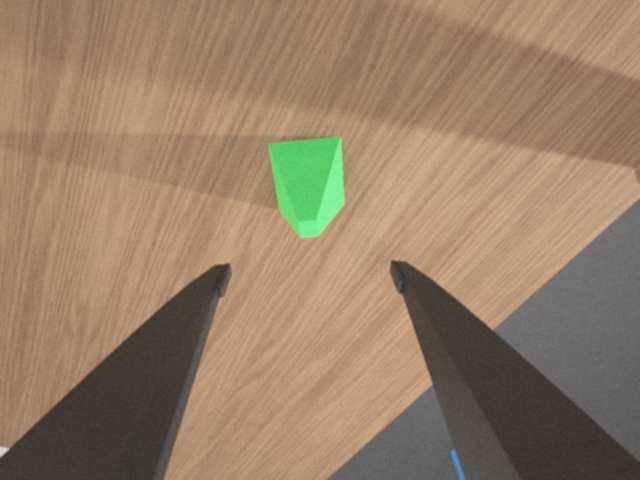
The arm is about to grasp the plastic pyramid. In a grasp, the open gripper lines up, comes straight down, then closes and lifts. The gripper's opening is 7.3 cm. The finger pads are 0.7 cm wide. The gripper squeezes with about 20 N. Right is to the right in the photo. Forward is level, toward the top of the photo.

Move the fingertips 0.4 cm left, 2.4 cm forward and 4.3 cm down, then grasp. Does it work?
No.

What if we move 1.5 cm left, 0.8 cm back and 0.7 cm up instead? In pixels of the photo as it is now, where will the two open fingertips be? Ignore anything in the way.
(196, 293) and (358, 289)

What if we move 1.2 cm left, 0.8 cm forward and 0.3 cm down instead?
(204, 250) and (365, 248)
